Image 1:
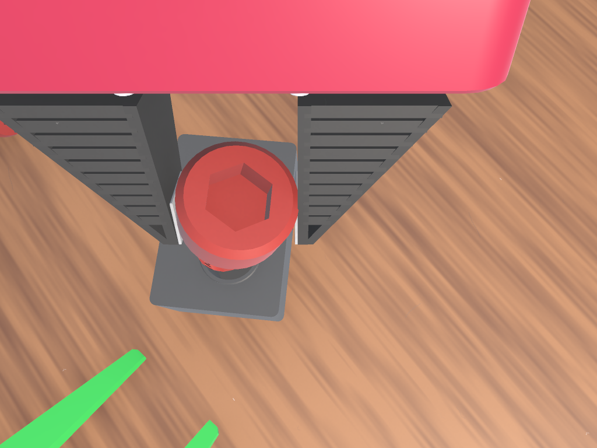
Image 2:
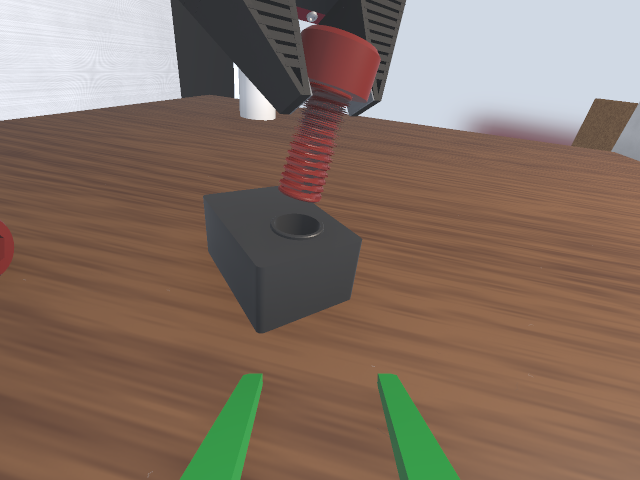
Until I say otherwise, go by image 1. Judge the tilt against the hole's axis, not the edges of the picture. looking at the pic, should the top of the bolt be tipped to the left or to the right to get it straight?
left
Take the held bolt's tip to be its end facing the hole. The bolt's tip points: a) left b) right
a
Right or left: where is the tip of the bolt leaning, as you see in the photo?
left
